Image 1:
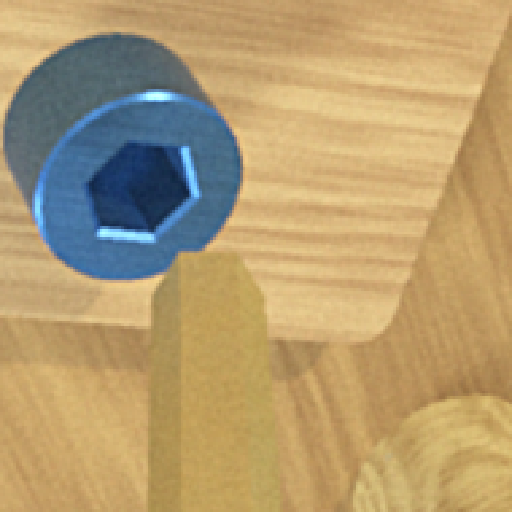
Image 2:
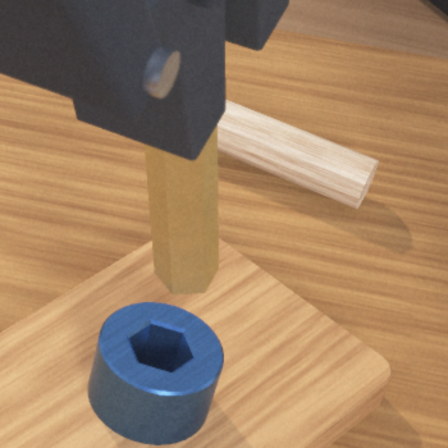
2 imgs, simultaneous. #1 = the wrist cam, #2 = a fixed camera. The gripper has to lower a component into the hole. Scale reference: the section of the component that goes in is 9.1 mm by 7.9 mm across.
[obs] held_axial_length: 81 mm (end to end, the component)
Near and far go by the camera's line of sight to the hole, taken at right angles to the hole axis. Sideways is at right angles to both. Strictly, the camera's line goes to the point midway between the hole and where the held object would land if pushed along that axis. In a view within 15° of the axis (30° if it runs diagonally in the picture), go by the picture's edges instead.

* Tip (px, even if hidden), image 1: (207, 292)
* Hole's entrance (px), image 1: (142, 191)
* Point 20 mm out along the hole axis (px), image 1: (218, 319)
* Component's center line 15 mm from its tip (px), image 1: (210, 393)
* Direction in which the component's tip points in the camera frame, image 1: [0.00, -0.37, 0.93]
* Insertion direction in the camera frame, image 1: [-0.31, -0.43, 0.85]
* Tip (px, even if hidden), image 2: (186, 272)
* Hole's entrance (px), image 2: (161, 345)
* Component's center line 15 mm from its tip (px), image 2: (184, 214)
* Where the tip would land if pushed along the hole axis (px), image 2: (166, 344)
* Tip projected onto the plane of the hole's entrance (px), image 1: (149, 195)
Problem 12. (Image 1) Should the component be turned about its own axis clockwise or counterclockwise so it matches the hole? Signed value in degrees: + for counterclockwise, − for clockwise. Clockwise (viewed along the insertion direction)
-17
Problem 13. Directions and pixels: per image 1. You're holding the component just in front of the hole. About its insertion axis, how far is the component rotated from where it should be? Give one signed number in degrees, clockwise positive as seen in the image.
-17°
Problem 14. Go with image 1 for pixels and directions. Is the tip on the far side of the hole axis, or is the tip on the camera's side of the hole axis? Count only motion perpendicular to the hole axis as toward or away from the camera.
Far side
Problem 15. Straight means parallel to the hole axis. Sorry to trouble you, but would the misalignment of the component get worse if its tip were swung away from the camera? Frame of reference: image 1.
Yes
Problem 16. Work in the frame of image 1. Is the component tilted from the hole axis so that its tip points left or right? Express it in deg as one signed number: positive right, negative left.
14
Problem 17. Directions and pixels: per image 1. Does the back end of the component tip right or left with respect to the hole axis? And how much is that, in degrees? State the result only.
14° left
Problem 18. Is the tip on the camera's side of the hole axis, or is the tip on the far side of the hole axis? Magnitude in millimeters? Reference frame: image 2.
0.6 mm to the far side
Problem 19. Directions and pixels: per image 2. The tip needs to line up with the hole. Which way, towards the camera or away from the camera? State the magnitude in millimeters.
0.6 mm towards
